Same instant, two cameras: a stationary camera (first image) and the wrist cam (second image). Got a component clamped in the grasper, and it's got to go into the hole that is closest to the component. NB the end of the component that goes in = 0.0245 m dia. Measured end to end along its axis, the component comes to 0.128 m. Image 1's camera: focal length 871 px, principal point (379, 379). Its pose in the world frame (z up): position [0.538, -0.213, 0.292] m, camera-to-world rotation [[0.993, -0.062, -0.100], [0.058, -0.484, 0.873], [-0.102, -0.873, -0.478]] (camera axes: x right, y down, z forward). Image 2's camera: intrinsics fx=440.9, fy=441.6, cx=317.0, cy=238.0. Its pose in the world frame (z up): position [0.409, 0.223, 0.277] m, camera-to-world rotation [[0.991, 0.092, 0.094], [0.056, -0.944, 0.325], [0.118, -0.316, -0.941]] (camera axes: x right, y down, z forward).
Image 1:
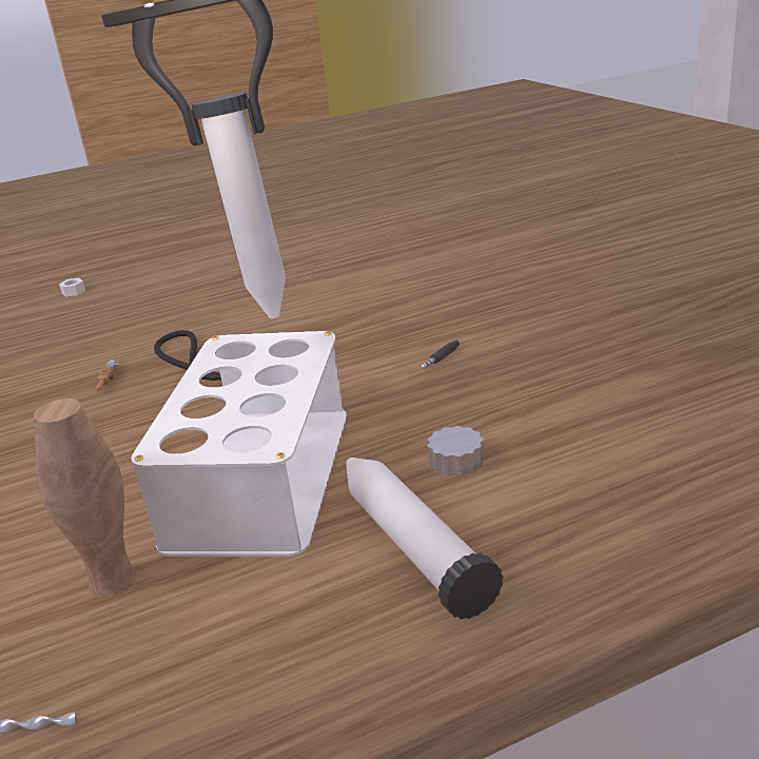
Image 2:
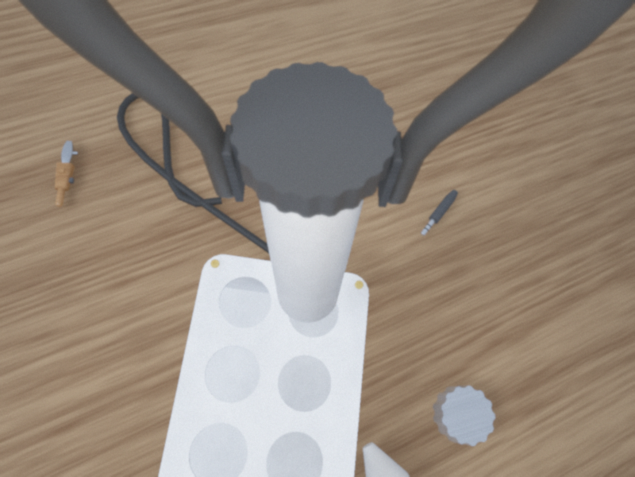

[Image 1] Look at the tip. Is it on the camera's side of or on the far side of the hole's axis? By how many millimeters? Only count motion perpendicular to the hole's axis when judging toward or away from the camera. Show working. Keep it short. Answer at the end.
Tip at (274, 316), hole at (288, 348)
Gap along the axis ≈ 22.6 mm
Pushed straight in, it lands at (280, 349)
Its miss has a component of 0.5 px towards the camera
Scale that way ≈ 0.71 px/mm
Offset = 0.5 / 0.71 = 0.7 mm
Final answer: 0.7 mm to the camera's side
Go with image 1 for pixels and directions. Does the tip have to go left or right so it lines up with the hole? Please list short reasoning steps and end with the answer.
Tip at (274, 316), hole at (288, 348)
Gap along the axis ≈ 22.6 mm
Pushed straight in, it lands at (280, 349)
Its miss has a component of 8.8 px left
Scale that way ≈ 1.64 px/mm
Offset = 8.8 / 1.64 = 5.4 mm
Final answer: right
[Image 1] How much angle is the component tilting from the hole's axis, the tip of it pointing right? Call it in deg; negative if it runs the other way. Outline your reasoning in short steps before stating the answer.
Tip at (274, 316)
50 mm back along its center line: (254, 236)
If it were straight, that would be at (260, 237)
The difference has a component of 6.3 px left
At about 1.75 px/mm, that's 6.3 / 1.75 = 3.6 mm
Its tail end leans asin(3.6 / 50) = 4° that way, so its tip points right
Final answer: 4
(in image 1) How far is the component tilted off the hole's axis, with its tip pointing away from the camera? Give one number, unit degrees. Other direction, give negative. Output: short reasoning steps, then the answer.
If it were straight, the component would be seen about 67° from end-on
It's seen about 72° from end-on
Its tail end leans 72 - 67 = 5° away from the camera, so its tip points towards the camera
Final answer: -5
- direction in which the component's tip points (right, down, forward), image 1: [0.19, 0.90, 0.39]
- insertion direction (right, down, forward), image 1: [0.10, 0.87, 0.48]
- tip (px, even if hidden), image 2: (307, 306)
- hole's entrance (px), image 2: (313, 311)
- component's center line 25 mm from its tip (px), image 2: (308, 290)
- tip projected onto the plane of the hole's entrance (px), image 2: (303, 314)
